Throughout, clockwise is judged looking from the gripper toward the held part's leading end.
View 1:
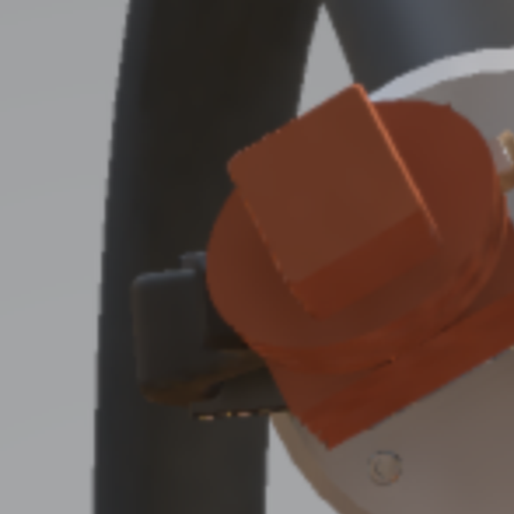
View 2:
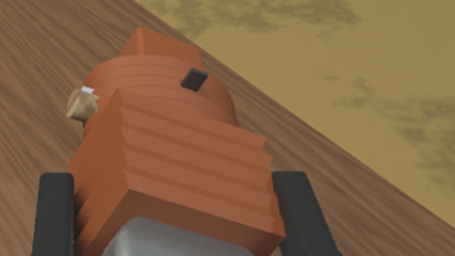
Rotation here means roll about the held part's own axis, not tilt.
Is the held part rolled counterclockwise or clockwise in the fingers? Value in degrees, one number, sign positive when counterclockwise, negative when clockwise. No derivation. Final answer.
-26
